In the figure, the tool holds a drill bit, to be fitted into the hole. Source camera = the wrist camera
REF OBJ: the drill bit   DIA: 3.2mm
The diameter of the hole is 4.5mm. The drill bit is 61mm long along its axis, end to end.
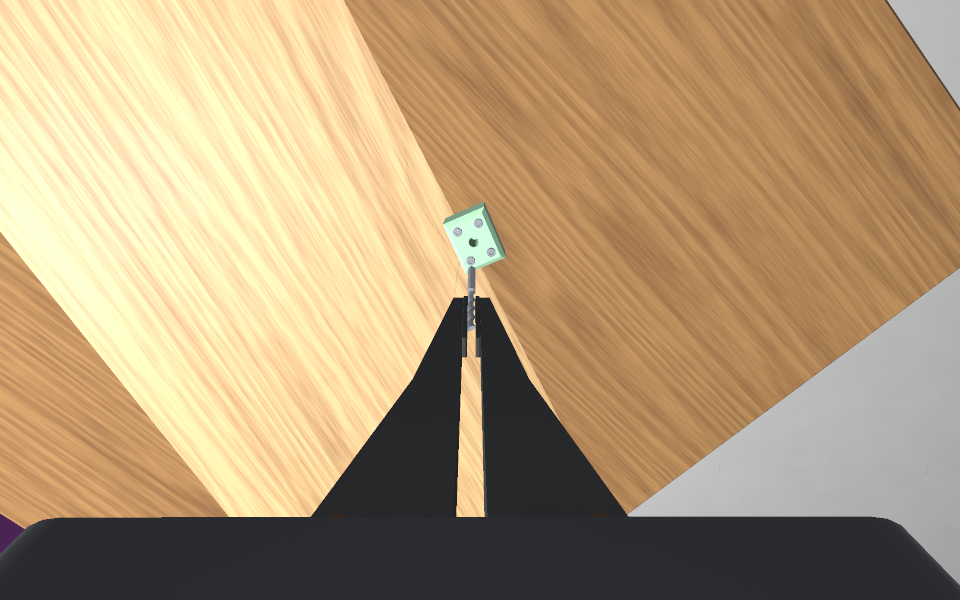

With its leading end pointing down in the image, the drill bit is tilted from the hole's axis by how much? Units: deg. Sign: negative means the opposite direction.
-3
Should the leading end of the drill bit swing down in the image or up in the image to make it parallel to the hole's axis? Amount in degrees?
3 deg down
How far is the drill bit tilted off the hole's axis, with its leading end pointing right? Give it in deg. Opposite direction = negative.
-1
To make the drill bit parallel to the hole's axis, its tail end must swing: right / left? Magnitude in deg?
1 deg left
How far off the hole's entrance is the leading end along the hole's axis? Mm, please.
Unclear when looking along the axis: roughly 9 to 35 mm. A look from the side would settle it.
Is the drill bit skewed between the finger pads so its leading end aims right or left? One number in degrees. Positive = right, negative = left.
0
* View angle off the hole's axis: 13 deg
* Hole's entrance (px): (473, 242)
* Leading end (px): (471, 269)
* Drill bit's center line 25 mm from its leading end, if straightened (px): (470, 287)
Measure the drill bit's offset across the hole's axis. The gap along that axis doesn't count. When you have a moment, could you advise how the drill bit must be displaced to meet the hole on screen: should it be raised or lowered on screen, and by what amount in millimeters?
Raised, 9 mm
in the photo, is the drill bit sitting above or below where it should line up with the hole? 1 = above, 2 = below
2
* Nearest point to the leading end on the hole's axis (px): (473, 250)
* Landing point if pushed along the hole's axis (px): (472, 260)
